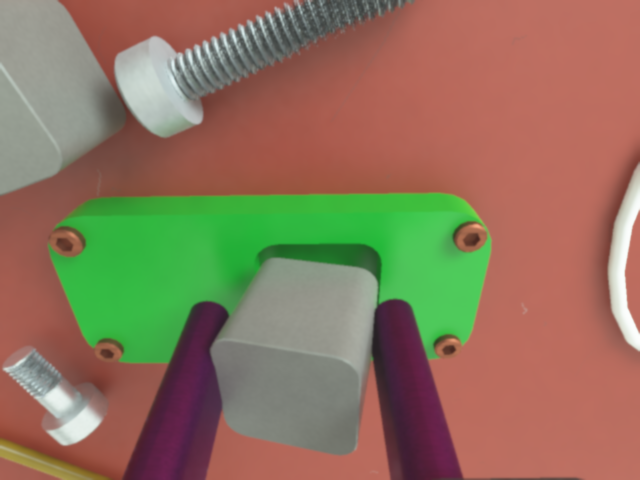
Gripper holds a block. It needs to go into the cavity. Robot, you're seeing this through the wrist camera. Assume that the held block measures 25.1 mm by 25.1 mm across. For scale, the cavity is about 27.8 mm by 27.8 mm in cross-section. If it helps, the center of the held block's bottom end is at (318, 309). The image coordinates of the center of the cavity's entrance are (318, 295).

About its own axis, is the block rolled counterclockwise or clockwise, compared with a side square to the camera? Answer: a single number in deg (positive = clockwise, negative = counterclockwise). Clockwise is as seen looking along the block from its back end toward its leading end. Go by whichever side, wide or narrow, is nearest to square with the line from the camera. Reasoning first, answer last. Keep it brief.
Across its leading end, its midline runs from (264, 301) to (375, 317)
Square to the camera, that would run from (264, 289) to (372, 329)
So it's rolled about 16° counterclockwise
So: -16

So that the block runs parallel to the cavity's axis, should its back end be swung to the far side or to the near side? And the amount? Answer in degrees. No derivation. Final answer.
0°

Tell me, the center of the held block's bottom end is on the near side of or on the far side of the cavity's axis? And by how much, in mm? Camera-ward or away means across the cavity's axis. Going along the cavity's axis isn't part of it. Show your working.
Leading end at (318, 309), cavity at (318, 295)
Gap along the axis ≈ 4.6 mm
Pushed straight in, it lands at (318, 296)
Its miss has a component of 0.4 px to the far side
Scale that way ≈ 3.45 px/mm
Offset = 0.4 / 3.45 = 0.1 mm
So: 0.1 mm to the far side
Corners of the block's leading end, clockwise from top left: (259, 254), (379, 269), (372, 359), (268, 342)
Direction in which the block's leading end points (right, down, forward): [0.23, -0.50, 0.84]
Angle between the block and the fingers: 13°
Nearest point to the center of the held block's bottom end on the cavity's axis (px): (318, 309)
